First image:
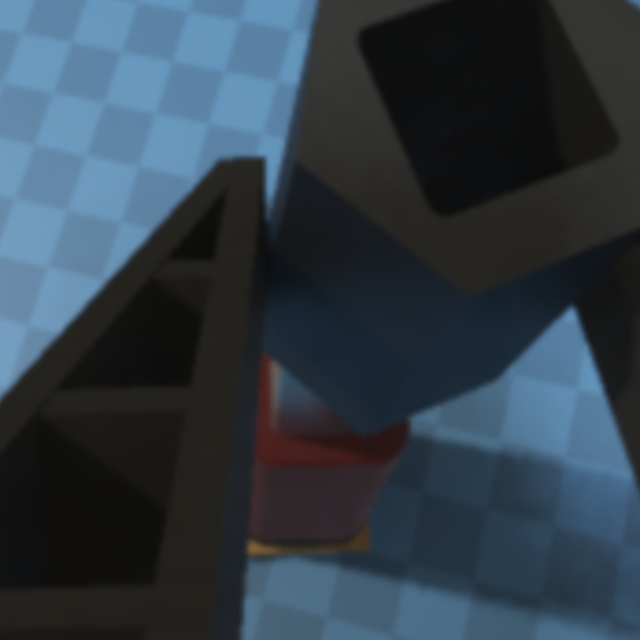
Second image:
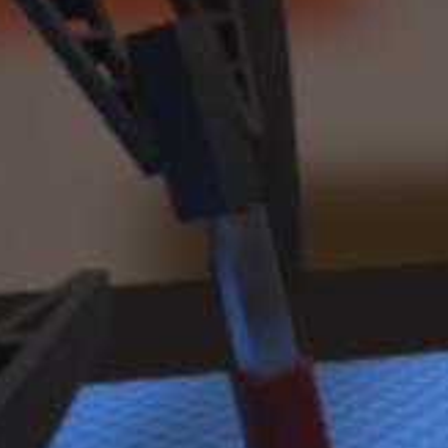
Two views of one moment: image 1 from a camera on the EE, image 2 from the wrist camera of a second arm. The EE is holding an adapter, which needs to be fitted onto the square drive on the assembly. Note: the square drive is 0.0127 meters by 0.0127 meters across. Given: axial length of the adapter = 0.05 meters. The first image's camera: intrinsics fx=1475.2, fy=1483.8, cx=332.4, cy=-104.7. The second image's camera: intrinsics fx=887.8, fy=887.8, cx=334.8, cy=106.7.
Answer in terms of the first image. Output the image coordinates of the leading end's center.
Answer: [381, 290]

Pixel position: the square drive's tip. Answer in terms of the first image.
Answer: [349, 278]

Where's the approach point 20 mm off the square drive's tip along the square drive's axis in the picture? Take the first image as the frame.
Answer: [364, 210]

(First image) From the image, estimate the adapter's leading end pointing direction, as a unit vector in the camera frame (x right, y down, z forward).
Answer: [-0.10, 0.48, 0.87]

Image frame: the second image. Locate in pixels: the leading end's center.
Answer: [219, 207]

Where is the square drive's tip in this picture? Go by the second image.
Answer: [232, 210]

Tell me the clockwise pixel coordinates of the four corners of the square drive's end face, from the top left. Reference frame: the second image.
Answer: [202, 215], [245, 201], [263, 205], [219, 219]

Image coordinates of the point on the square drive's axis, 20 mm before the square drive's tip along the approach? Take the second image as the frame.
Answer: [215, 137]

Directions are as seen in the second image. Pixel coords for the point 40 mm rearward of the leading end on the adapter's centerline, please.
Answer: [176, 61]

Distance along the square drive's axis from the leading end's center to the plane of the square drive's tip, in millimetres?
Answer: 2 mm

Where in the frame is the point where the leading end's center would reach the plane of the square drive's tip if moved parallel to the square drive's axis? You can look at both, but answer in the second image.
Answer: [220, 212]

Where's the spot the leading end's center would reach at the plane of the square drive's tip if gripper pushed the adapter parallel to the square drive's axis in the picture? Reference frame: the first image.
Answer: [380, 294]

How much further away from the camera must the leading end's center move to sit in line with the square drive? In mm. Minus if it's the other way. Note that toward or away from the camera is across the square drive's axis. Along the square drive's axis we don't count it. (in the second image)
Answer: -1

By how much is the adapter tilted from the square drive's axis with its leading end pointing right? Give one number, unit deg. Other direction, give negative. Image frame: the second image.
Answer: +3.0

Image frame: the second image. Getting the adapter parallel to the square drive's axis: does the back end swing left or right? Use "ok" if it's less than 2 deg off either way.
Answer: right

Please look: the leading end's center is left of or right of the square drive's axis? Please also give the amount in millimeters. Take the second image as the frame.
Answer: left, 3 mm

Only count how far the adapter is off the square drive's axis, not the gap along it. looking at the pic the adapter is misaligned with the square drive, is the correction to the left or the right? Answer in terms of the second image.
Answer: to the right

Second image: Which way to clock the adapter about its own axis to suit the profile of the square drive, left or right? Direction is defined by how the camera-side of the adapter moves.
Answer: left

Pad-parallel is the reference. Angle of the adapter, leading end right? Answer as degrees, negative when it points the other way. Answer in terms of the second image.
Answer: +6.5

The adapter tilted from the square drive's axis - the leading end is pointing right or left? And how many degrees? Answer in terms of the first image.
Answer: left, 3.0 deg

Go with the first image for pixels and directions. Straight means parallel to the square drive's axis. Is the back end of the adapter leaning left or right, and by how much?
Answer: Right, 3.0°

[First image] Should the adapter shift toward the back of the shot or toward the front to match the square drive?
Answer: Toward the back
